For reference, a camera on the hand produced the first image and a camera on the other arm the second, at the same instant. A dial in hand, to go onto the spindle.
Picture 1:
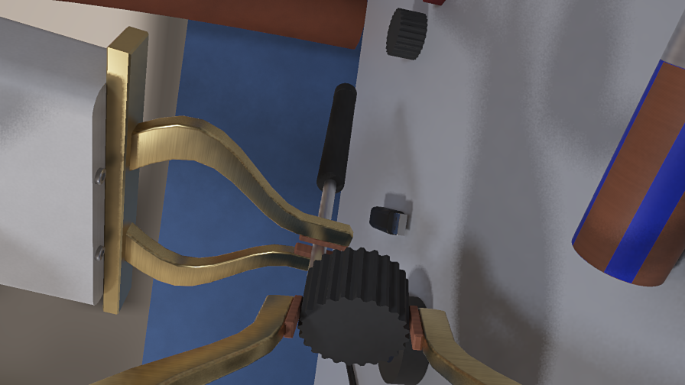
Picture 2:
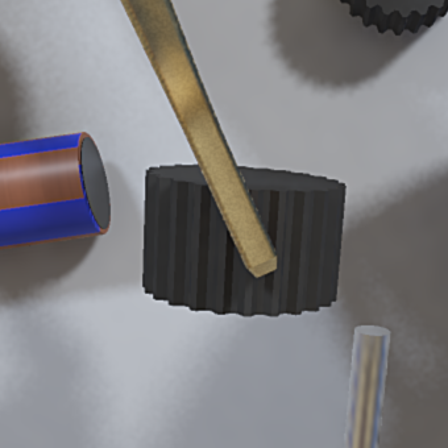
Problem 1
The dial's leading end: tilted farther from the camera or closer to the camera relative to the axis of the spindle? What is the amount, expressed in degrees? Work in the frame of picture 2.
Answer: 0.0°
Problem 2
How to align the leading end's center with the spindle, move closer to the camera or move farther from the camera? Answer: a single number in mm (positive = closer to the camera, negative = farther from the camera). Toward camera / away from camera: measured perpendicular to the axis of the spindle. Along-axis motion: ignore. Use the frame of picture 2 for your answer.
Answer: +11
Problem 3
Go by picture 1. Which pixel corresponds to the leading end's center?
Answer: (357, 283)
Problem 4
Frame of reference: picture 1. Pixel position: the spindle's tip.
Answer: (308, 312)
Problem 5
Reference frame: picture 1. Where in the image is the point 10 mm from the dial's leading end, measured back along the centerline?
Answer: (354, 312)
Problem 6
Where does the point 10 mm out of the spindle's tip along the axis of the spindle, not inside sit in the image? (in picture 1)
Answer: (303, 340)
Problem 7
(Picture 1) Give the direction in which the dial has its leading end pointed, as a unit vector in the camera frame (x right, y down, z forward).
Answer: [0.08, -0.62, 0.78]
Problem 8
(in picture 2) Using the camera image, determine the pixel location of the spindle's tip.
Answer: (372, 330)
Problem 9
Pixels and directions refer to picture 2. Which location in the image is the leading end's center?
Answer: (240, 290)
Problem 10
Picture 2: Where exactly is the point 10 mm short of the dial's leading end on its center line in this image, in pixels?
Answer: (244, 224)
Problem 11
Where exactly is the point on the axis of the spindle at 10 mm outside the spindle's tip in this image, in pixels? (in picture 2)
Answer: (379, 259)
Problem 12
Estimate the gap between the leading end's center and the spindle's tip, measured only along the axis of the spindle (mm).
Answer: 2
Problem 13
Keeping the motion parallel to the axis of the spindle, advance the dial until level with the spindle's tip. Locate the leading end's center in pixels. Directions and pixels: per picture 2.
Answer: (240, 300)
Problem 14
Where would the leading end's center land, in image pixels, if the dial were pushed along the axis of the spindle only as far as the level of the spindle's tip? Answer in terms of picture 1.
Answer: (357, 279)
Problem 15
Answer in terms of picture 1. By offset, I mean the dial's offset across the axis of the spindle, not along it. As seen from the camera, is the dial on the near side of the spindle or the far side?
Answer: near
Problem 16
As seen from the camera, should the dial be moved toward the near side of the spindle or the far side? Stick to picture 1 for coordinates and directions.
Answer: far
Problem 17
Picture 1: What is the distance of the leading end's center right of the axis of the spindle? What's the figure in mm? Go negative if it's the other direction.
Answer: +13
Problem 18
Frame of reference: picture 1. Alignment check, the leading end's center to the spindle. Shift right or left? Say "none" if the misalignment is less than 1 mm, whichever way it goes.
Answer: Left
